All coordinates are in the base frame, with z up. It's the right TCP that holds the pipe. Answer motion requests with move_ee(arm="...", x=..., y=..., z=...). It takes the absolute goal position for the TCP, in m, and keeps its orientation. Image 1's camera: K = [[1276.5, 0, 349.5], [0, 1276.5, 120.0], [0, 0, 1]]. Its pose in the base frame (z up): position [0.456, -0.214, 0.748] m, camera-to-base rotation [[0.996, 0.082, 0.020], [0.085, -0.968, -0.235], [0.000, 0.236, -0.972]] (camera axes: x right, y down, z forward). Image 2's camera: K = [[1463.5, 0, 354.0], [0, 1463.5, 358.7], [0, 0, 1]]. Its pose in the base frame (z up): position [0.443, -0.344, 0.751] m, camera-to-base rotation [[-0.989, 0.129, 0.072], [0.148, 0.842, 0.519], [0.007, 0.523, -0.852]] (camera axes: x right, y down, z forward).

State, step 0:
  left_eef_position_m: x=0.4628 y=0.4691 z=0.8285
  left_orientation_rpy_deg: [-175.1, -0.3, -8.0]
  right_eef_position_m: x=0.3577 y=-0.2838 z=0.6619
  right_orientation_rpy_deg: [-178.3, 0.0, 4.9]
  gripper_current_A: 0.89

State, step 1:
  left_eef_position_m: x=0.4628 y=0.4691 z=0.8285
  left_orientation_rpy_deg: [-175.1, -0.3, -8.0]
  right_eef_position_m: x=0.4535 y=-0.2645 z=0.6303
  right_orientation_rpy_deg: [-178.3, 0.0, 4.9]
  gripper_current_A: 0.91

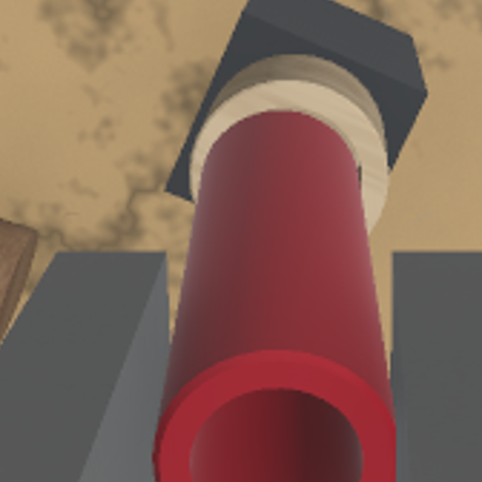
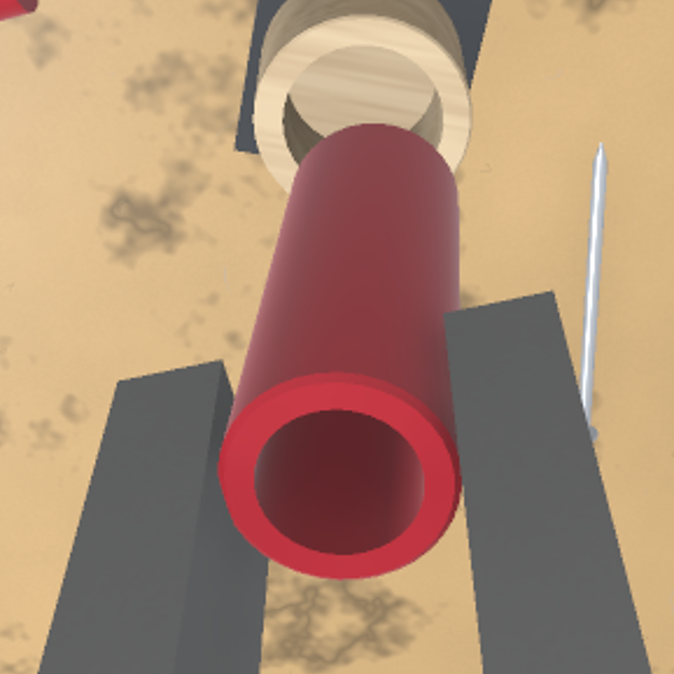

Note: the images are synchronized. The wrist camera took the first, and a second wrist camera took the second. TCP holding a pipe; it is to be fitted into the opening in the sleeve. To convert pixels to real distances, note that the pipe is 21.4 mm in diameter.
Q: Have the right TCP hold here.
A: move_ee(arm="right", x=0.4535, y=-0.2645, z=0.6303)
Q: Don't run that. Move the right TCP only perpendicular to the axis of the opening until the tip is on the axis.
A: move_ee(arm="right", x=0.4542, y=-0.2685, z=0.6303)
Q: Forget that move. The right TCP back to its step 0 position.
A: move_ee(arm="right", x=0.3577, y=-0.2838, z=0.6619)
